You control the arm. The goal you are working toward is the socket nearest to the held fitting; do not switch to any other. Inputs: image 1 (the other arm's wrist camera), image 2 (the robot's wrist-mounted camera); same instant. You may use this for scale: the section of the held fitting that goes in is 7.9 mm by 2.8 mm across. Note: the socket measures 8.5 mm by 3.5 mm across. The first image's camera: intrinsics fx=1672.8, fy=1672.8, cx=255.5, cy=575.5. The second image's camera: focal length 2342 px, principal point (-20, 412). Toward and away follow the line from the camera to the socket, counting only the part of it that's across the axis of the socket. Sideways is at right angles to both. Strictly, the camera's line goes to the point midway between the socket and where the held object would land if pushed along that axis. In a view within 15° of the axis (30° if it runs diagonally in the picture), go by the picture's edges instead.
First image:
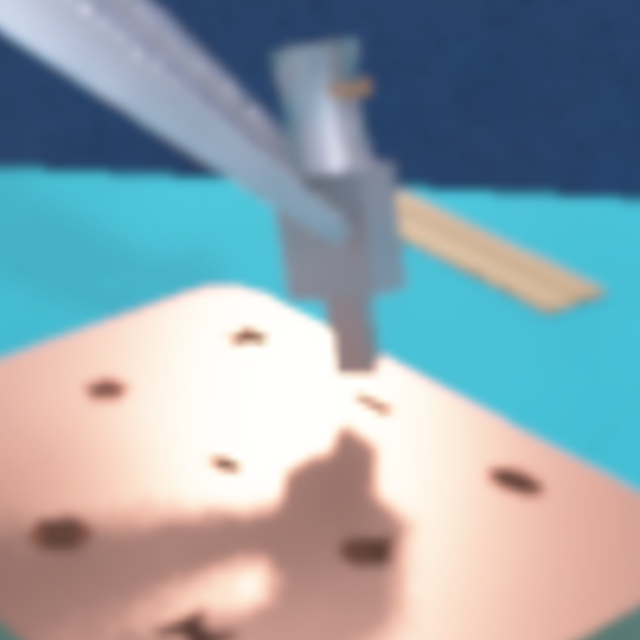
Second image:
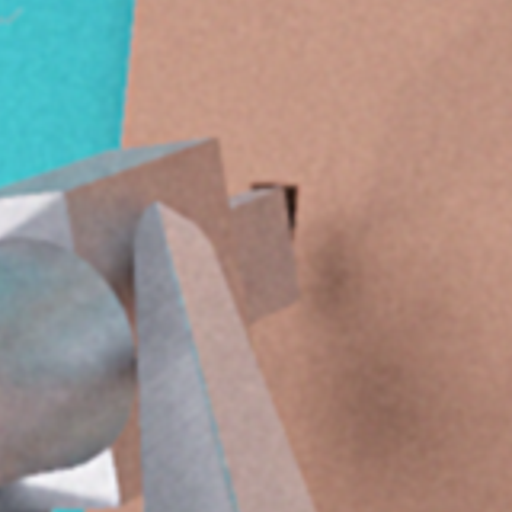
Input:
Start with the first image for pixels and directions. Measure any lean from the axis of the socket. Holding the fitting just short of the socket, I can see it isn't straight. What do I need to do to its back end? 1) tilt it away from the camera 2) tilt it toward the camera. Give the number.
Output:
2
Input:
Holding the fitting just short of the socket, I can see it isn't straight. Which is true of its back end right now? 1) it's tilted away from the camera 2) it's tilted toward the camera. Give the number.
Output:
1
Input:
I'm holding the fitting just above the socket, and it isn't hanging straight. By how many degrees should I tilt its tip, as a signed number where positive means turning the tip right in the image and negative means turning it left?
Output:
-11°
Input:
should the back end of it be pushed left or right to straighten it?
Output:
right
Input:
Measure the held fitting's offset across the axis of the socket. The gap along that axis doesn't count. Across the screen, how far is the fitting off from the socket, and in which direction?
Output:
2 mm to the left
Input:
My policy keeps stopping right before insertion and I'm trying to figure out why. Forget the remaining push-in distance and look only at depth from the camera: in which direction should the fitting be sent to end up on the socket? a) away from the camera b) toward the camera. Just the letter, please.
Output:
a
